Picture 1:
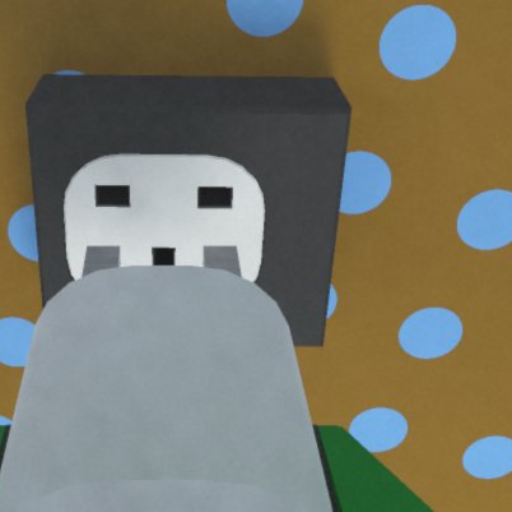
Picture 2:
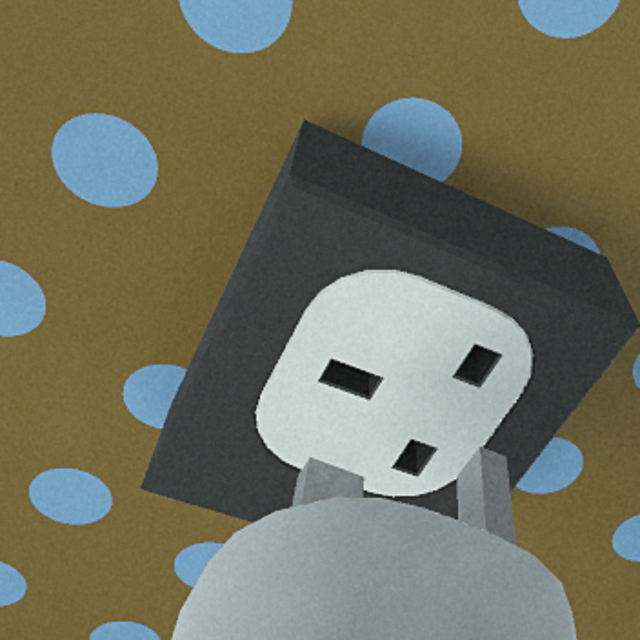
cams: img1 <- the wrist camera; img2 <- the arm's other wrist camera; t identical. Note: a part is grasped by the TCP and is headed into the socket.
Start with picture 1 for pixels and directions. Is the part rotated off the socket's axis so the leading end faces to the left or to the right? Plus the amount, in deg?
left, 2°
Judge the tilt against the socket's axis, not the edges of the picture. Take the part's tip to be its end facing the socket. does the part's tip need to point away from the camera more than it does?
yes
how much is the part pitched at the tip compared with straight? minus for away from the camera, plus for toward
+2°
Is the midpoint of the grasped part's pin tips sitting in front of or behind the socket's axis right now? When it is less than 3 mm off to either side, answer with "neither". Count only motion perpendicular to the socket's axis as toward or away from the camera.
neither
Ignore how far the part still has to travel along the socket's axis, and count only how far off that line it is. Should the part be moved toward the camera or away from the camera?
toward the camera
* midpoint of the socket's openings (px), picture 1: (163, 235)
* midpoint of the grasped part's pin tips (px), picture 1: (161, 293)
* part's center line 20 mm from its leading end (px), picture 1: (161, 362)
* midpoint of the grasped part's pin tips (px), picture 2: (381, 491)
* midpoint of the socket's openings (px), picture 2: (393, 395)
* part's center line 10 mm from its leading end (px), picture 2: (376, 555)
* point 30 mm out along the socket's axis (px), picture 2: (395, 555)
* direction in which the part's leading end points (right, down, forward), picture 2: [0.00, -0.49, 0.87]
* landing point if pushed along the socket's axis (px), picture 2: (382, 392)
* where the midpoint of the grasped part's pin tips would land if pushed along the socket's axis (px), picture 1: (164, 243)
